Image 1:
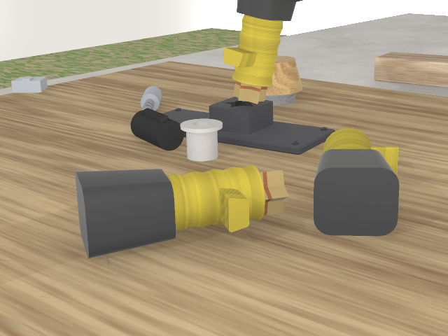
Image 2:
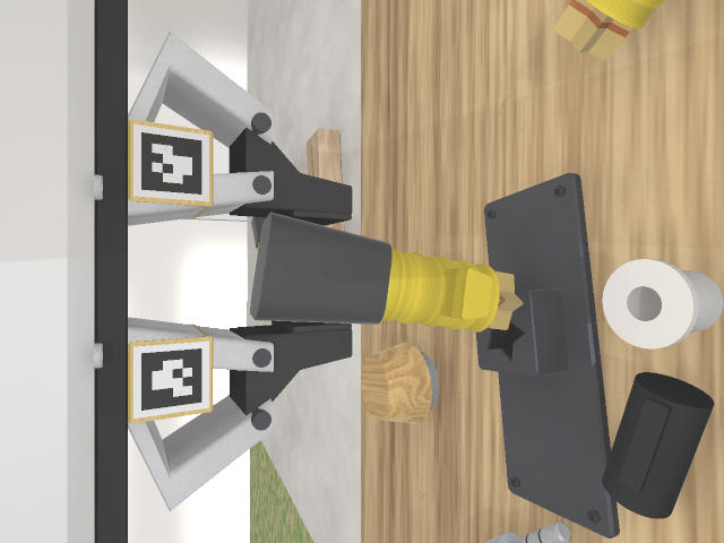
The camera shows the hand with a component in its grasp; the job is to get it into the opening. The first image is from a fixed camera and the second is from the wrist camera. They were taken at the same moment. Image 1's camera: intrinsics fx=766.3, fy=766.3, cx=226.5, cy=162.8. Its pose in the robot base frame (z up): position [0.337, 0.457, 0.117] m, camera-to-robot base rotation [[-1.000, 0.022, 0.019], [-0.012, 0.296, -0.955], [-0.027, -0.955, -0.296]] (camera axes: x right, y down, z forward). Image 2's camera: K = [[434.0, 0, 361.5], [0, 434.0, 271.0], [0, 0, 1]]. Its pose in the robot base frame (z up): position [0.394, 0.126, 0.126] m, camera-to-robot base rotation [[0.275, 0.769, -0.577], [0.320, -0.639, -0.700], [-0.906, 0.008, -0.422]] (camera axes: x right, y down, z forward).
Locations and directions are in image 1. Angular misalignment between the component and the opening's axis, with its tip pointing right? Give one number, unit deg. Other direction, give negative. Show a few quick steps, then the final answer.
Tip at (248, 99)
50 mm back along its center line: (264, 10)
If it were straight, that would be at (246, 9)
The difference has a component of 18.0 px right
At about 1.84 px/mm, that's 18.0 / 1.84 = 9.8 mm
Its back end leans asin(9.8 / 50) = 11° that way, so its tip points left
=> -11

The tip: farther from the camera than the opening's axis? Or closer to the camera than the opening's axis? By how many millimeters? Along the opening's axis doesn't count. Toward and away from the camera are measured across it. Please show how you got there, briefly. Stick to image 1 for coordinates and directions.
Image 1: tip at (248, 99), opening at (241, 103)
Image 2: tip at (505, 301), opening at (502, 332)
Let g be the gap along the axis, d the offset away from image 1's camera, and s the offset to the right in image 1
s ≈ 4.3 mm
In image 1 it looks 1.9 mm out along the axis: 0.98 g + 0.22 d = 1.9
In image 2 it looks -9.9 mm across the axis (down is positive): 0.48 d - 0.88 s = -9.9
Solving: g = 4.8 mm, d = -12.7 mm
=> Closer, 12.7 mm

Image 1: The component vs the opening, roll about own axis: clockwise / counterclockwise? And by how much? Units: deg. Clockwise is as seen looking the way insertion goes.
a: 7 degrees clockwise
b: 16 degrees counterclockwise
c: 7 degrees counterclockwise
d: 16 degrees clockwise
a
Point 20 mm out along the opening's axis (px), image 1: (240, 69)
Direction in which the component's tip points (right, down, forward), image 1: [-0.17, 0.94, 0.29]
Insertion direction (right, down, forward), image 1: [0.03, 0.95, 0.30]
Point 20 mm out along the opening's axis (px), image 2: (455, 336)
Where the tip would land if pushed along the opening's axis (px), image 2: (516, 301)
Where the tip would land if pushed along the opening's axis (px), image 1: (248, 108)

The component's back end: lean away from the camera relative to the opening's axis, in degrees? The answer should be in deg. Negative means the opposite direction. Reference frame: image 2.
6

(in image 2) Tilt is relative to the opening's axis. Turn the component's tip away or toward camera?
away
